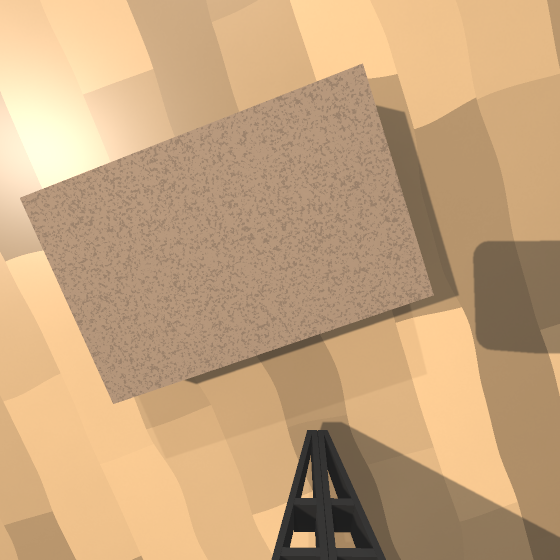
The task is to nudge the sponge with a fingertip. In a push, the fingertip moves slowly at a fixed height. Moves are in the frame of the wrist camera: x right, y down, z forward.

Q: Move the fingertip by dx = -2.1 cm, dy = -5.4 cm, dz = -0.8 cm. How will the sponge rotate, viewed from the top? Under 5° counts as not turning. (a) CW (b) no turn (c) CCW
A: b

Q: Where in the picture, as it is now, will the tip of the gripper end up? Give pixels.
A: (257, 291)
